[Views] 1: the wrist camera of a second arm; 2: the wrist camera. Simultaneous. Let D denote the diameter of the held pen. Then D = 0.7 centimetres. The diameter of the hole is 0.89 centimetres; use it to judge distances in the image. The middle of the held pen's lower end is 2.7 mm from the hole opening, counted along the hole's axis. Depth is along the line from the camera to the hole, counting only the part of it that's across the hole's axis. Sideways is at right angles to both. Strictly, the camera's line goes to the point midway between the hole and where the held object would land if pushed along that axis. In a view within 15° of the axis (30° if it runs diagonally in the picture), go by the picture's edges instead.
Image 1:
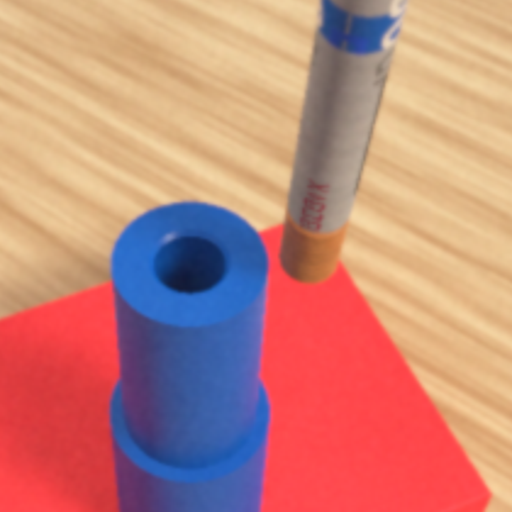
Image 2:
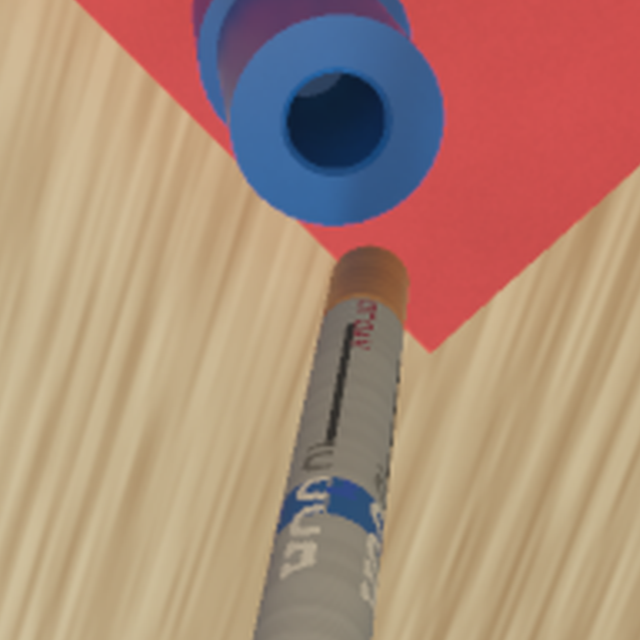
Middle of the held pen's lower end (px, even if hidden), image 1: (307, 261)
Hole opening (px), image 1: (189, 261)
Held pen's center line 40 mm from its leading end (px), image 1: (351, 55)
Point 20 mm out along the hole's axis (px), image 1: (189, 148)
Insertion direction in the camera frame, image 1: [0.03, 0.64, 0.77]
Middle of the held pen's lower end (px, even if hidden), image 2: (370, 278)
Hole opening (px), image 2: (336, 122)
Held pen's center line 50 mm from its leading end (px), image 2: (324, 563)
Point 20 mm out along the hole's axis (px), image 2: (362, 176)
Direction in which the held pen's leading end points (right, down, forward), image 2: [0.17, -0.38, 0.91]
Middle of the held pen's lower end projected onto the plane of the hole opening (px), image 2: (367, 269)
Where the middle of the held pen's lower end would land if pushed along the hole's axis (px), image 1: (305, 274)
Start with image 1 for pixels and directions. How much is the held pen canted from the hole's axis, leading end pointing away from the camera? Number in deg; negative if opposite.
+11
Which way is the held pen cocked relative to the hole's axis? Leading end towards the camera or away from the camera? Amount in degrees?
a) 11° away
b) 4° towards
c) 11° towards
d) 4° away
a
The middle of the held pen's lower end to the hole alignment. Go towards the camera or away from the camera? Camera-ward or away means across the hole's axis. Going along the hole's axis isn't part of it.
Away
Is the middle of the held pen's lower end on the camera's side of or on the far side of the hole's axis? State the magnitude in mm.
Camera's side, 1 mm
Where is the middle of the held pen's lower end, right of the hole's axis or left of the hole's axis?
Right
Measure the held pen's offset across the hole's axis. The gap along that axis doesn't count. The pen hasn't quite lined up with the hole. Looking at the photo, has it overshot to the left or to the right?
It has overshot to the right.
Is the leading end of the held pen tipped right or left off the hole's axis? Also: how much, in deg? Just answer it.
Left, 1°
